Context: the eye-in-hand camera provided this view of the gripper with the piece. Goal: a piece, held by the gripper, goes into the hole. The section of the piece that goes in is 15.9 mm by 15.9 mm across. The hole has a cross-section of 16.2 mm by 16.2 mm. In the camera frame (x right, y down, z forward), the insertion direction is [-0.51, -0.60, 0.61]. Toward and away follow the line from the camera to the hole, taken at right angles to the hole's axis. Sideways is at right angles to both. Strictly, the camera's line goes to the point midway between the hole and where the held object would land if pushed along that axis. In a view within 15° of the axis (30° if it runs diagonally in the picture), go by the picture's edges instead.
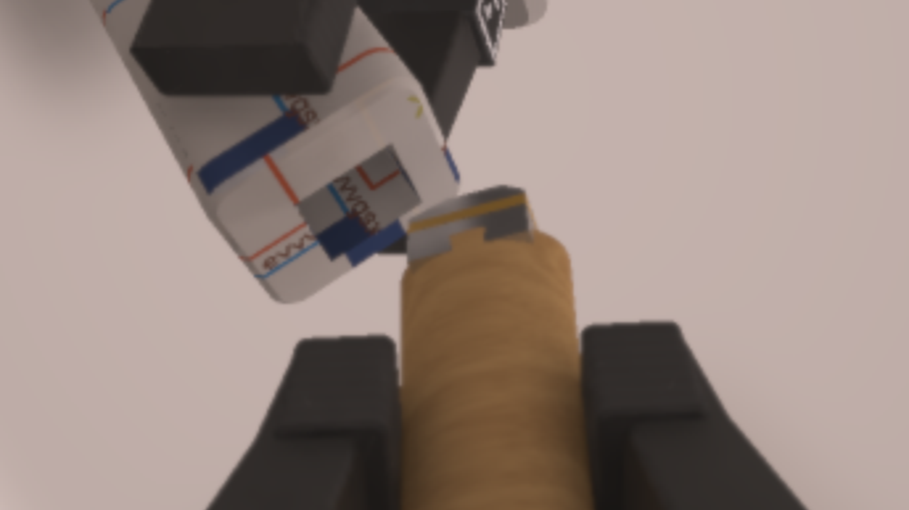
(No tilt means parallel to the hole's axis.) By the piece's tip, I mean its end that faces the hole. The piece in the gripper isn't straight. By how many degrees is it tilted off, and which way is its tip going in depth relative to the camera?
23.6°, tip away from the camera

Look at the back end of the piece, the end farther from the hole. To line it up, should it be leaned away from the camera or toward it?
Away

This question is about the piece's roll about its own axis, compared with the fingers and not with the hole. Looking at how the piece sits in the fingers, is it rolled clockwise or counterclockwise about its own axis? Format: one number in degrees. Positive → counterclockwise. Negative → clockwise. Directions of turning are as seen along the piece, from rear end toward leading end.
14.7

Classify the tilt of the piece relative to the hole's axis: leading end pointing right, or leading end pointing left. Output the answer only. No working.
Right

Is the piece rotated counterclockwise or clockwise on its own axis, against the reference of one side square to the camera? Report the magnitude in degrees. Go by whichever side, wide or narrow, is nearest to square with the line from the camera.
Counterclockwise, 14.7°

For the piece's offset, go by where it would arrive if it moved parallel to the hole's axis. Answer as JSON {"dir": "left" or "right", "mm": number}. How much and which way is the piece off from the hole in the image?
{"dir": "right", "mm": 13.2}
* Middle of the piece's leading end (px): (482, 214)
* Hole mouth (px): (360, 204)
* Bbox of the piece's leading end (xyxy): [445, 184, 517, 242]
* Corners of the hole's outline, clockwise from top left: (293, 205), (391, 142), (422, 202), (331, 262)
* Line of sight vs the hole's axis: 52.7°
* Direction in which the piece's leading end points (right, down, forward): [-0.03, -0.52, 0.85]
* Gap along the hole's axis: 13.4 mm
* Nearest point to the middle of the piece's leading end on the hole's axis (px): (403, 267)
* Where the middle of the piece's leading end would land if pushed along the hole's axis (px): (436, 153)
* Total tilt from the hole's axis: 31.4°
